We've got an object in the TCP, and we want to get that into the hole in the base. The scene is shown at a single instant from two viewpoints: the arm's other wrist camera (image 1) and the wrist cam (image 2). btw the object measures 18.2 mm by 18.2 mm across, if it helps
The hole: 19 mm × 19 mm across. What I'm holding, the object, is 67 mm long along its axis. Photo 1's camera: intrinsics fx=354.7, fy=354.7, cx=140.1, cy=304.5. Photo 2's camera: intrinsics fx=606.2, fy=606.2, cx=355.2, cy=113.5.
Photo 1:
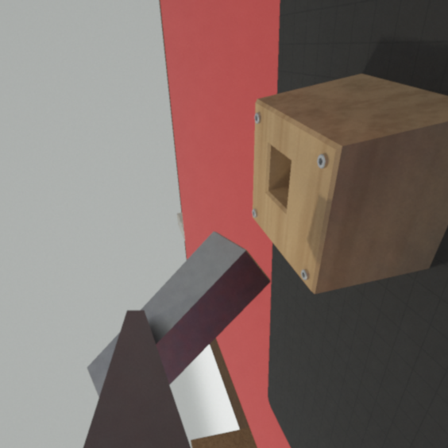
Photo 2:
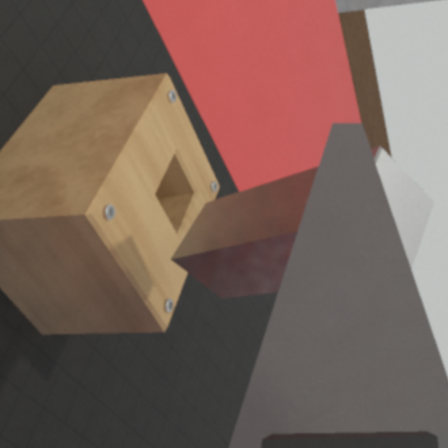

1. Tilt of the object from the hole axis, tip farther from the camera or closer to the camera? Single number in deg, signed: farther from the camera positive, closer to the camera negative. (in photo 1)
-1
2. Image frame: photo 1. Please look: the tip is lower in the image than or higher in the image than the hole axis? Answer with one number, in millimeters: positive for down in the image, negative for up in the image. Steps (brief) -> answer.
Tip at (242, 255), hole at (276, 178)
Gap along the axis ≈ 24.5 mm
Pushed straight in, it lands at (314, 238)
Its miss has a component of 67.5 px down in the image
Scale that way ≈ 2.81 px/mm
Offset = 67.5 / 2.81 = 24.0 mm
=> 24.0
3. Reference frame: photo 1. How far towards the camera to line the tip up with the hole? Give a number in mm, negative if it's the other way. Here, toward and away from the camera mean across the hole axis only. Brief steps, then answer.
Photo 1: tip at (242, 255), hole at (276, 178)
Photo 2: tip at (213, 250), hole at (178, 193)
Let g be the gap along the axis, d the offset away from photo 1's camera, and s the offset downward in photo 1
s ≈ 24.0 mm
In photo 1 it looks 13.5 mm out along the axis: 0.93 g + 0.38 d - 0.03 s = 13.5
In photo 2 it looks 15.9 mm across the axis (down is positive): -0.97 d - 0.24 s = 15.9
Solving: g = 24.4 mm, d = -22.3 mm
=> -22.3
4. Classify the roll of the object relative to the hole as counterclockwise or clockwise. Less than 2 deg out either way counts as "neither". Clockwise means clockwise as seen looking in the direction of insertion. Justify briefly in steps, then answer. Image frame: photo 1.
Across its tip, its midline runs from (230, 240) to (253, 269)
Matched to the hole, that would run from (230, 240) to (253, 268)
So it's rolled about 1° counterclockwise
=> neither
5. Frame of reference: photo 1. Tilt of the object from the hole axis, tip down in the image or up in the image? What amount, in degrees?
Up, 35 deg
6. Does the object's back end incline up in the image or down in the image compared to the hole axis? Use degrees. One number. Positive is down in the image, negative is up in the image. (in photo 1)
35
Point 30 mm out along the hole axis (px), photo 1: (201, 195)
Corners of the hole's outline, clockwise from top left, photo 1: (268, 145), (290, 162), (285, 211), (266, 191)
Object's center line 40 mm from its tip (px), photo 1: (162, 339)
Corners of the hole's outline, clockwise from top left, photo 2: (177, 152), (197, 192), (179, 234), (157, 194)
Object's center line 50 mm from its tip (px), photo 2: (336, 222)
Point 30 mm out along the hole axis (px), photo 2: (265, 187)
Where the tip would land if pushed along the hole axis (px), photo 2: (130, 254)
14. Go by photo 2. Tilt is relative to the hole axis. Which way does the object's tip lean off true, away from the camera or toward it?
Away
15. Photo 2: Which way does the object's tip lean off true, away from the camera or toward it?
Away
